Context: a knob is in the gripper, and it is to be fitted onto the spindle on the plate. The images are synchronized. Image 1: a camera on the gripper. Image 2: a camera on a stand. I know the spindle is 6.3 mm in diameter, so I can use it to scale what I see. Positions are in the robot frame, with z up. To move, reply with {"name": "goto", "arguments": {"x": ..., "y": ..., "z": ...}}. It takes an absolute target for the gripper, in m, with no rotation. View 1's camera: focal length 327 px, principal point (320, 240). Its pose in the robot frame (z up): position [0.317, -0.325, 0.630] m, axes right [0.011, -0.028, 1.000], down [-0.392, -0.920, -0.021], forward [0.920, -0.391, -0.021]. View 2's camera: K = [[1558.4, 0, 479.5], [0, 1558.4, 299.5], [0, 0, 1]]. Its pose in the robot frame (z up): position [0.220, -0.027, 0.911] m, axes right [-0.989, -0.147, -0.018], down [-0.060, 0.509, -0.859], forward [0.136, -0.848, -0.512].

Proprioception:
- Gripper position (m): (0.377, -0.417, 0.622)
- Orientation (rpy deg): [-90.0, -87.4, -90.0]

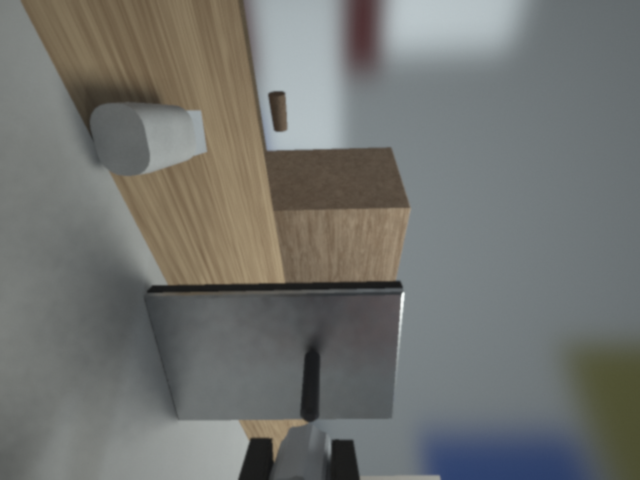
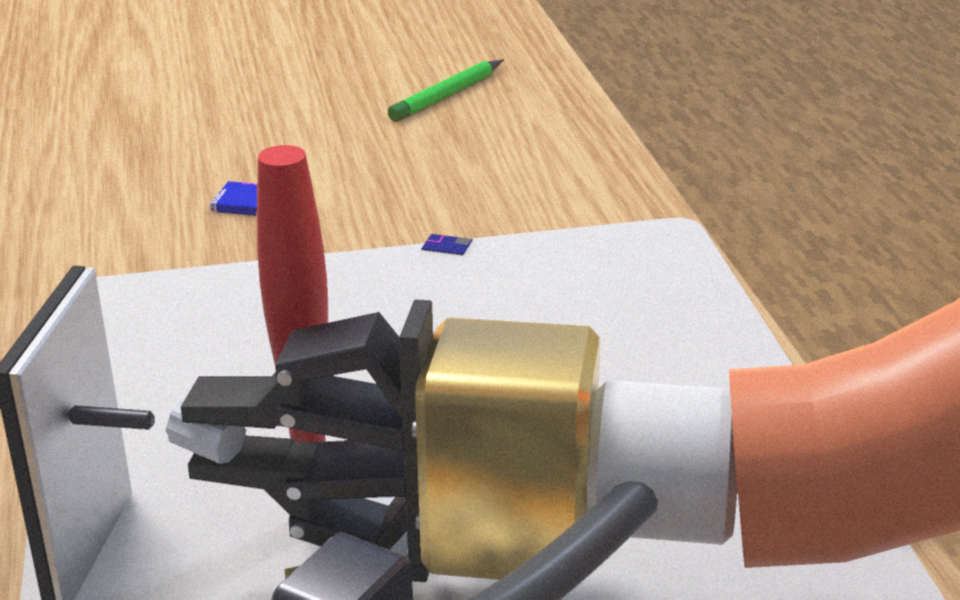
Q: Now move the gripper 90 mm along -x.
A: {"name": "goto", "arguments": {"x": 0.287, "y": -0.417, "z": 0.622}}

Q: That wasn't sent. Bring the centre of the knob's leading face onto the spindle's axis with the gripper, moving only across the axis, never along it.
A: {"name": "goto", "arguments": {"x": 0.377, "y": -0.415, "z": 0.623}}
